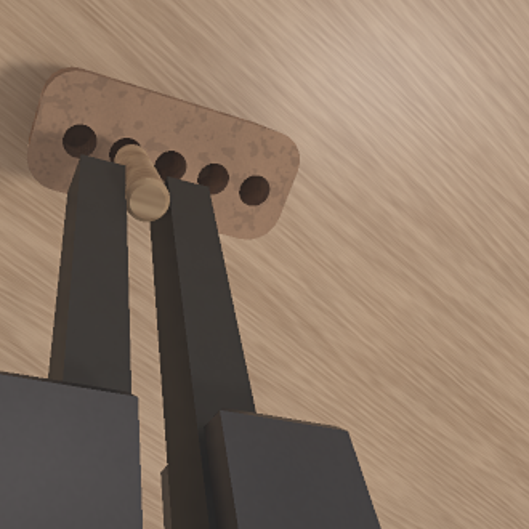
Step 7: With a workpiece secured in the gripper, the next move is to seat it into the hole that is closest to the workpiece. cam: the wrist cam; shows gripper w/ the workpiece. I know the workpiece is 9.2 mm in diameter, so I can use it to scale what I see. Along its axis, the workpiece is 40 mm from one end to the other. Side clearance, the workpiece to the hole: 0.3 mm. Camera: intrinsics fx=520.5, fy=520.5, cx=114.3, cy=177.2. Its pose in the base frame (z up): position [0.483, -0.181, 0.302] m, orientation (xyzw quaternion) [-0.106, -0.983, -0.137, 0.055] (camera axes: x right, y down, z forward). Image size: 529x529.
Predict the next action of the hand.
Swing the workpiece's back end 5° to the right, pivoting on its leading end. Then slide it straight in.
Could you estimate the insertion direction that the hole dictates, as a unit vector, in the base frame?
[0.00, 0.00, -1.00]
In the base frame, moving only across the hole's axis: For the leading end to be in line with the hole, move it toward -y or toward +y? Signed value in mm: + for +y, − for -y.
0.2
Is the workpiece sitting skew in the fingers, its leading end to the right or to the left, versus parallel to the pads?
Right
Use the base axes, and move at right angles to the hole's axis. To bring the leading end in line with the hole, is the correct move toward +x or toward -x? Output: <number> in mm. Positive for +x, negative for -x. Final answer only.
0.1
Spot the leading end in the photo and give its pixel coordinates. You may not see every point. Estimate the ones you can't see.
[131, 160]
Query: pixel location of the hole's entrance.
[126, 154]
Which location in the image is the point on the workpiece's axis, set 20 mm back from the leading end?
[138, 177]
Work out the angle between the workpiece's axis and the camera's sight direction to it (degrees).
13
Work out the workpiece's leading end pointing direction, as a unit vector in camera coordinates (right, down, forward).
[-0.05, -0.24, 0.97]
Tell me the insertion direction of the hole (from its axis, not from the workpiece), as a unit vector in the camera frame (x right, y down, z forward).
[-0.14, -0.26, 0.96]
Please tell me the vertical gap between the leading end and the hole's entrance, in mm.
8.2
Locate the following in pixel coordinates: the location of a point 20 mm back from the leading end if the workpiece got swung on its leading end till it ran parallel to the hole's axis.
[145, 179]
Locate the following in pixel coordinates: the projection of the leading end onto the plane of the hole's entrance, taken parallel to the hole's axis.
[126, 153]
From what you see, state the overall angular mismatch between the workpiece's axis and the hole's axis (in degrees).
5
